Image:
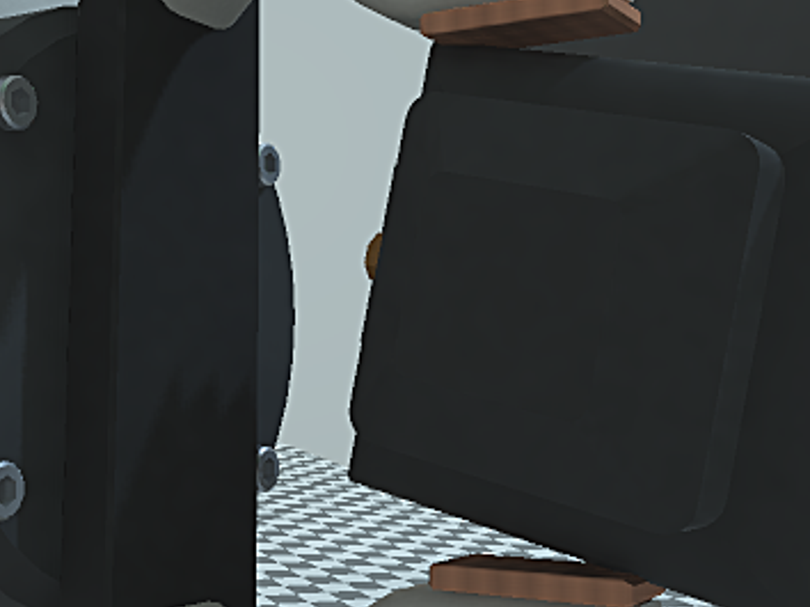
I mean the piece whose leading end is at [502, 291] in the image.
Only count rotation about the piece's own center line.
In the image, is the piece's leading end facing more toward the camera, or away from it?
toward
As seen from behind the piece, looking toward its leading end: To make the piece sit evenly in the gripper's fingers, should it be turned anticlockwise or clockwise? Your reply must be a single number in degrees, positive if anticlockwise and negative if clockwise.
-13
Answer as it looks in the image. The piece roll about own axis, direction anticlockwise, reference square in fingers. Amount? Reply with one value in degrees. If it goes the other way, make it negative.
-13
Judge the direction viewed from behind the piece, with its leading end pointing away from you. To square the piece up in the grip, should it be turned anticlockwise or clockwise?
clockwise
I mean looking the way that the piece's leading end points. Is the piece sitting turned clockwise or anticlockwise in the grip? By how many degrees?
13 degrees anticlockwise
